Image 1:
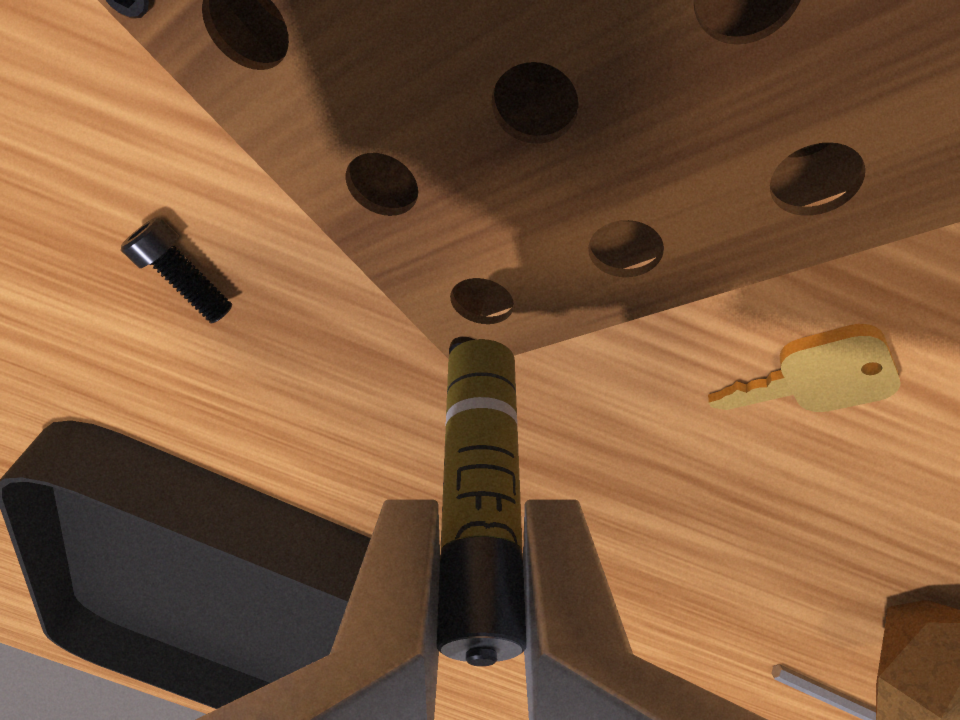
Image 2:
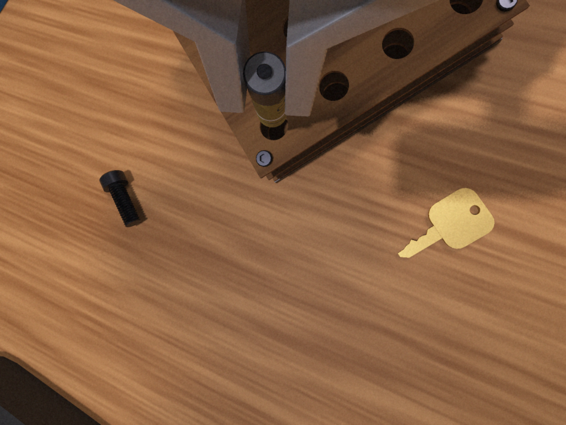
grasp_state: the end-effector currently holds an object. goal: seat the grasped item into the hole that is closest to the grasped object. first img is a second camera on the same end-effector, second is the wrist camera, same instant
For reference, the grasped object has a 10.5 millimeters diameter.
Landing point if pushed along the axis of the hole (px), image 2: [280, 120]
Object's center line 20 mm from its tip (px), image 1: [481, 469]
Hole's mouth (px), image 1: [481, 302]

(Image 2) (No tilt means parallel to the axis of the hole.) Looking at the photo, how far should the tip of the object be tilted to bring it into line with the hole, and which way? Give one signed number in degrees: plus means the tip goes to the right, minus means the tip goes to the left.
10.2°
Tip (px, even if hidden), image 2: [272, 112]

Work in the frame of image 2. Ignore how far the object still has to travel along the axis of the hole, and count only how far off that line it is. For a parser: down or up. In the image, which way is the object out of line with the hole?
up
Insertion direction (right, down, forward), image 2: [0.19, -0.03, 0.98]
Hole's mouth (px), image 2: [273, 125]
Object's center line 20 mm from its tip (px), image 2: [269, 98]
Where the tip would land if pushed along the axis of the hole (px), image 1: [496, 295]
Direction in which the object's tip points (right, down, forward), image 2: [0.01, -0.03, 1.00]
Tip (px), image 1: [481, 359]
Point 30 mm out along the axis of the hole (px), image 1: [445, 446]
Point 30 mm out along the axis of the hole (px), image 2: [253, 107]

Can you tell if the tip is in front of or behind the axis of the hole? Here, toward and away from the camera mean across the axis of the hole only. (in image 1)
In front
